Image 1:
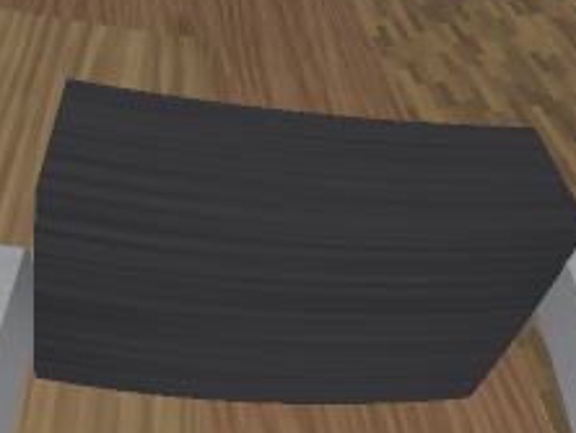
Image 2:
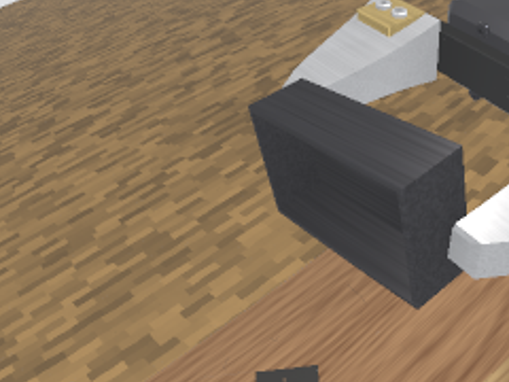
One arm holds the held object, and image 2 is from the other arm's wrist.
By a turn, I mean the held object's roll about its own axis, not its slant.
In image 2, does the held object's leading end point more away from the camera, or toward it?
Toward
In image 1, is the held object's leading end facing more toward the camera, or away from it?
Away
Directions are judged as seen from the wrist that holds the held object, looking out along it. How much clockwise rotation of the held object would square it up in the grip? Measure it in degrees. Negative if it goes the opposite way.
-11
